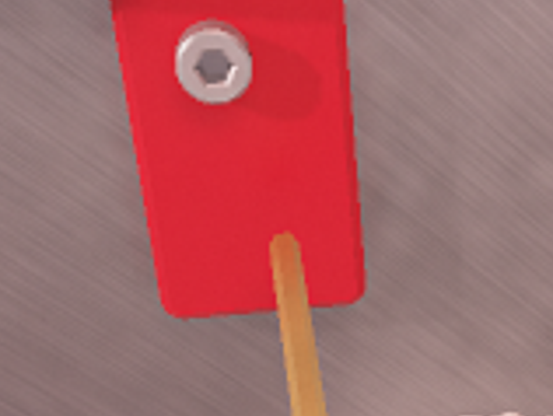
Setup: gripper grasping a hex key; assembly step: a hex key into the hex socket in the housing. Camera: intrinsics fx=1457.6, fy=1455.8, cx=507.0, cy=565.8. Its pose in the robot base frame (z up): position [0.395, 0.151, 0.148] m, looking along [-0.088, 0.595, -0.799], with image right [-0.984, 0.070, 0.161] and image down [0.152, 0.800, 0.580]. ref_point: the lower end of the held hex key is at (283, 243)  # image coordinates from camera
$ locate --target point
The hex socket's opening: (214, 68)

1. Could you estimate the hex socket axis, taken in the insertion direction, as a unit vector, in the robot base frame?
[0.00, 0.00, -1.00]
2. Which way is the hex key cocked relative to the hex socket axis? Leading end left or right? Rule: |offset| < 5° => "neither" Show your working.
Leading end at (283, 243)
30 mm back along its center line: (308, 406)
If it were straight, that would be at (295, 368)
The difference has a component of 11.4 px right
At about 10.31 px/mm, that's 11.4 / 10.31 = 1.1 mm
Its rear end leans asin(1.1 / 30) = 2° that way, so its leading end points left
Final answer: neither
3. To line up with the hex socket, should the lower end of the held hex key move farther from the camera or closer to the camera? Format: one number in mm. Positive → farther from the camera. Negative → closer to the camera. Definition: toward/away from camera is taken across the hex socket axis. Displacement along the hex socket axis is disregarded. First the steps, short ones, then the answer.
Leading end at (283, 243), hex socket at (214, 68)
Gap along the axis ≈ 7.3 mm
Pushed straight in, it lands at (281, 218)
Its miss has a component of 150.2 px farther from the camera
Scale that way ≈ 8.64 px/mm
Offset = 150.2 / 8.64 = 17.4 mm
Final answer: -17.4
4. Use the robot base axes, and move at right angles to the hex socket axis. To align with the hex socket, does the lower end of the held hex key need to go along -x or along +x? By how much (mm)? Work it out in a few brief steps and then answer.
Move right ≈ -6.6 mm, along [-0.99, 0.12, 0.00]
Move farther from the camera ≈ -17.4 mm, along [0.12, 0.99, 0.00]
x: -6.6 × -0.99 + -17.4 × 0.12 = 4.4 mm
Final answer: +x, 4.4 mm
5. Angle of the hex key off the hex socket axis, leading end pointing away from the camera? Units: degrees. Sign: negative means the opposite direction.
-9
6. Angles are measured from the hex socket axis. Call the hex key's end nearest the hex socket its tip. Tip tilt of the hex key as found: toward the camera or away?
As found, the tip is tilted 9° toward the camera.
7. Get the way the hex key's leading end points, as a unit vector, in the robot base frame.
[0.02, -0.15, -0.99]
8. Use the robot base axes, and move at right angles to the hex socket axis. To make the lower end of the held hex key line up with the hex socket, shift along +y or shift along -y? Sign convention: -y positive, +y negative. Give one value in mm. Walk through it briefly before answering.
Move right ≈ -6.6 mm, along [-0.99, 0.12, 0.00]
Move farther from the camera ≈ -17.4 mm, along [0.12, 0.99, 0.00]
y: -6.6 × 0.12 + -17.4 × 0.99 = -18.0 mm
Final answer: +18.0
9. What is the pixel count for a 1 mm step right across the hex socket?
9.3
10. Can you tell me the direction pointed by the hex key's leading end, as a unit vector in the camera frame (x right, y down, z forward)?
[-0.19, -0.69, 0.70]
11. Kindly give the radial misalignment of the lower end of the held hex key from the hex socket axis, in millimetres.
18.6 mm
